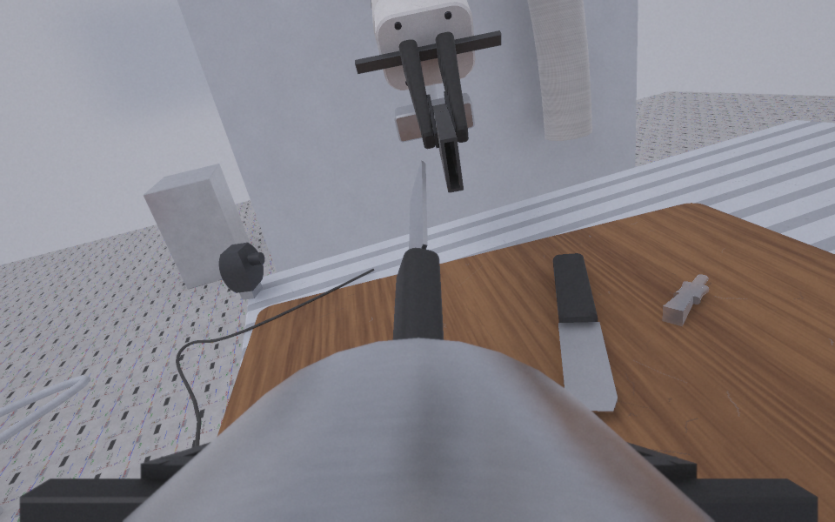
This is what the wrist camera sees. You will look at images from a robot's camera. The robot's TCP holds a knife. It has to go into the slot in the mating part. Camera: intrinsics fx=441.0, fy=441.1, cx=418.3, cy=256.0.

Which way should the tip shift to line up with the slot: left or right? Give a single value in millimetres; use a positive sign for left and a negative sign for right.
-18.2

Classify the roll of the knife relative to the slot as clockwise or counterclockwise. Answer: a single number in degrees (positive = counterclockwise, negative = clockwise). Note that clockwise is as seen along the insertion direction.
-25

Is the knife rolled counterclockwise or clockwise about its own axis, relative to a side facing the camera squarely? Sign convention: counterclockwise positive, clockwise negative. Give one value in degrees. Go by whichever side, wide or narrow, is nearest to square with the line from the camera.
-15

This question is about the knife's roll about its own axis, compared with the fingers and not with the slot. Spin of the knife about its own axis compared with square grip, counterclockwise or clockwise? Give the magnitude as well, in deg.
clockwise, 15°

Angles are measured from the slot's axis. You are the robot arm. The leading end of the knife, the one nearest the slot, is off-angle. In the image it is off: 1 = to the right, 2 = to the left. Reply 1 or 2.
1

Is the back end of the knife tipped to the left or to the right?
left

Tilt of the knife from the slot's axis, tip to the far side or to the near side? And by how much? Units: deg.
near side, 5°

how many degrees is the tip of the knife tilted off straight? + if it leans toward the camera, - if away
+5°

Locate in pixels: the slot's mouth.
(452, 166)

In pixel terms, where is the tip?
(417, 175)

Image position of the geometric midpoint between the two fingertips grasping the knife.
(418, 398)

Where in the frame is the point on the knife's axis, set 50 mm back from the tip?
(417, 236)

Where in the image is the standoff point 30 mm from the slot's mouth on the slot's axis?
(459, 193)

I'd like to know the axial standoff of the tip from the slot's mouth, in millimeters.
3.4 mm

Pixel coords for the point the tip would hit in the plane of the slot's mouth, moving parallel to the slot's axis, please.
(417, 172)

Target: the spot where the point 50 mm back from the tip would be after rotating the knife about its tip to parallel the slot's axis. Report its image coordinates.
(422, 226)
